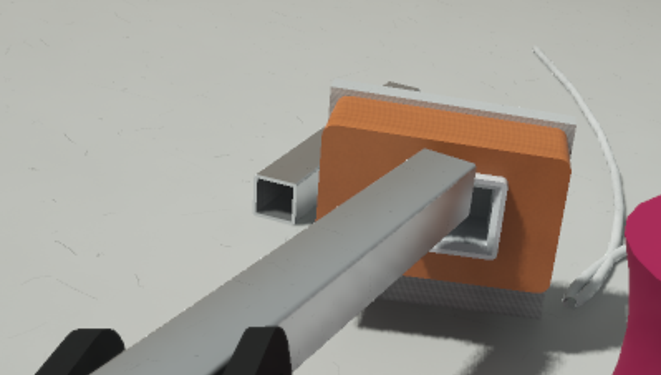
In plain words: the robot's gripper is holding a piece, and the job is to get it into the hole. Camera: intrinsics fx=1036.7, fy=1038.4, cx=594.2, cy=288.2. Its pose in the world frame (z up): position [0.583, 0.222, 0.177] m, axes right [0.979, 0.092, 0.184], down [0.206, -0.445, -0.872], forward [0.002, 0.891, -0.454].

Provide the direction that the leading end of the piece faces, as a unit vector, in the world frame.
[0.19, 0.98, 0.00]
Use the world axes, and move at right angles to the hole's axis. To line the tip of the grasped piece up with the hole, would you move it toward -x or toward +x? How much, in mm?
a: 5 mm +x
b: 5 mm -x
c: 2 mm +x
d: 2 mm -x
a
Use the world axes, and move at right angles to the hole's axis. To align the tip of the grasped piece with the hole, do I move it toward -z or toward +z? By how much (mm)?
-z, 11 mm
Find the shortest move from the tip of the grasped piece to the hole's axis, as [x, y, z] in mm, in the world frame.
[4.6, 0.7, -11.1]
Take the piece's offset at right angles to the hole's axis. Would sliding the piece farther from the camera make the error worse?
No
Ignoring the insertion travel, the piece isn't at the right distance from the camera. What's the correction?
Move it farther from the camera.
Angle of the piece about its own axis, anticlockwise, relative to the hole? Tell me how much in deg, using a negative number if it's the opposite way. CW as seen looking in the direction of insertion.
-1
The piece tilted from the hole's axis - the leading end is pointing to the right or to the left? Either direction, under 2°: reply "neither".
Right
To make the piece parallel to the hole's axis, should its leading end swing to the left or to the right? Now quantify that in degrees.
Left, 20°
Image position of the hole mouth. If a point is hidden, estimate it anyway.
(459, 216)
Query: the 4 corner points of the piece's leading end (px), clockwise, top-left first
(422, 147), (477, 164), (468, 218), (414, 201)
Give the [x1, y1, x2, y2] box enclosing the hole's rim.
[424, 183, 495, 249]
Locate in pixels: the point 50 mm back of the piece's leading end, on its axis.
(350, 257)
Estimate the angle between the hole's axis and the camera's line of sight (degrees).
24°
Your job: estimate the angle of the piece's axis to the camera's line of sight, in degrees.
31°
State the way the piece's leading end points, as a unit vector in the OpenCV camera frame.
[0.28, -0.40, 0.87]
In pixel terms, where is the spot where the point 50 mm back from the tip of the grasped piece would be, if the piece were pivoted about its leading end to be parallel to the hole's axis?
(431, 274)
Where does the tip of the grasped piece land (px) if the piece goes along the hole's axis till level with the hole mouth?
(446, 175)
